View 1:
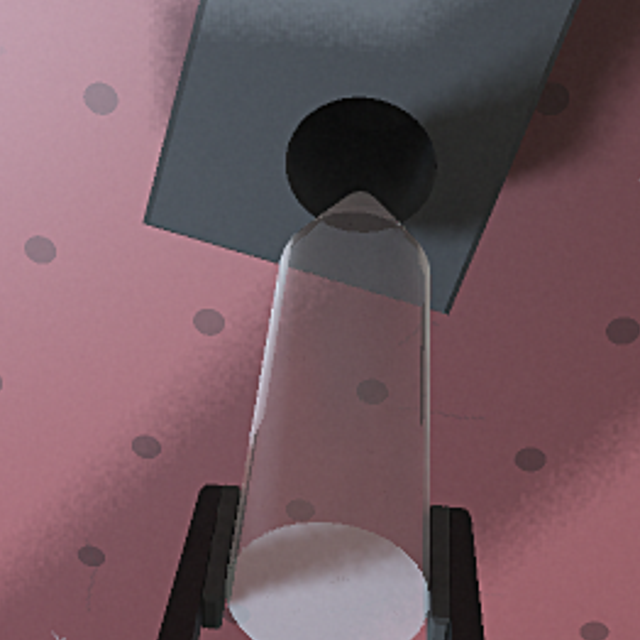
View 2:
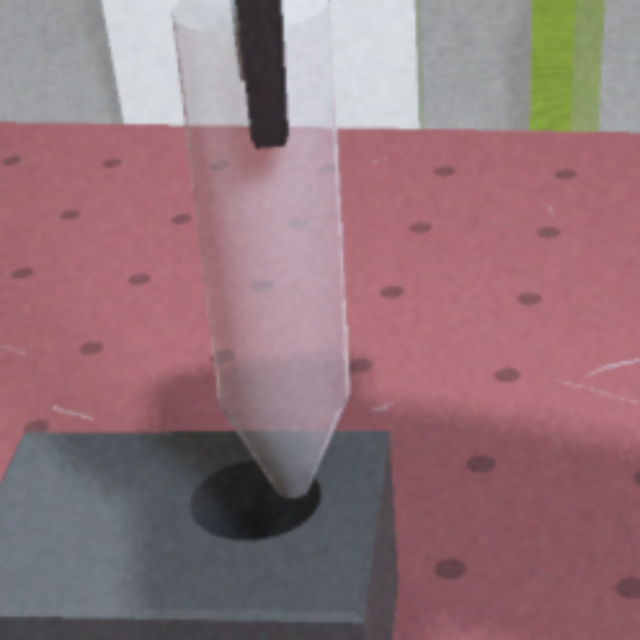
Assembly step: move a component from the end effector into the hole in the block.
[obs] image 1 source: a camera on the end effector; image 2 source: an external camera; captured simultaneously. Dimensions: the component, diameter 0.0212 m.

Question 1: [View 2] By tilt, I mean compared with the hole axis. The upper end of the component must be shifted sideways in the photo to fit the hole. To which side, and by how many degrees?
Left, 2°
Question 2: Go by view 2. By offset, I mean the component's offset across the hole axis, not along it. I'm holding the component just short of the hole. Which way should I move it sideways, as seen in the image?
Left.
